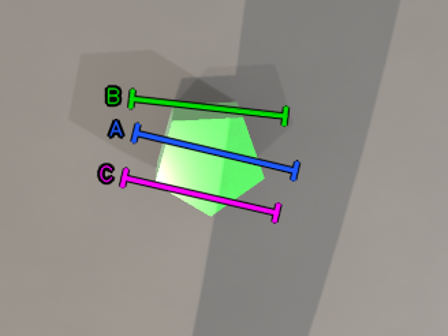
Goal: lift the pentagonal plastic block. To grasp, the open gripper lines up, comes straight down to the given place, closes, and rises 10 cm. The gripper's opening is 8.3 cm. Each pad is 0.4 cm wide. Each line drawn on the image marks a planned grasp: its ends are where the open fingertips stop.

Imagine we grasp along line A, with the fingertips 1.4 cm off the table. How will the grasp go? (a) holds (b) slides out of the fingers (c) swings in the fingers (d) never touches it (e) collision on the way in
a
